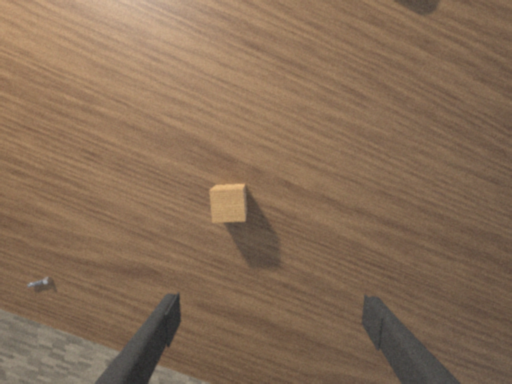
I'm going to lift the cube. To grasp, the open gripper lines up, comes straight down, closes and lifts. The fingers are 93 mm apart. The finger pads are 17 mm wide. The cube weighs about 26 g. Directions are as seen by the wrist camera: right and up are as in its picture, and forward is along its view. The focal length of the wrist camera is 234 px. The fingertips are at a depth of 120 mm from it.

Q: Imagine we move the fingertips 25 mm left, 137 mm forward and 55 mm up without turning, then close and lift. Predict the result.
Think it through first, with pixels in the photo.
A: Open fingertips: (197, 195) and (282, 196)
Their height above the table: 21 mm
Way in: clear.
The fingers overlap it by 14 mm from their tips.
Width at the pads: 35 mm
Once gripped, the pads press on it head-on.
Weight: about 26 g
Center of mass: (229, 202), 9 mm horizontally from the middle of where it's gripped
The pads can hold that.
Answer: It's held firmly, and lifts cleanly.

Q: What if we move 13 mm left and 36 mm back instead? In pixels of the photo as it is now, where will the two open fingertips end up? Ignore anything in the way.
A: (112, 354) and (373, 359)

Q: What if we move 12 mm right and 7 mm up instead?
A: (203, 293) and (386, 296)

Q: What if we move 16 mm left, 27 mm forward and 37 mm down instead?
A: (169, 344) and (318, 346)

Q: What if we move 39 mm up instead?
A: (180, 230) and (362, 232)

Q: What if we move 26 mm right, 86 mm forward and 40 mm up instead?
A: (241, 213) and (347, 214)

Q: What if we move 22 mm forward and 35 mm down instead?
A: (192, 347) and (346, 349)
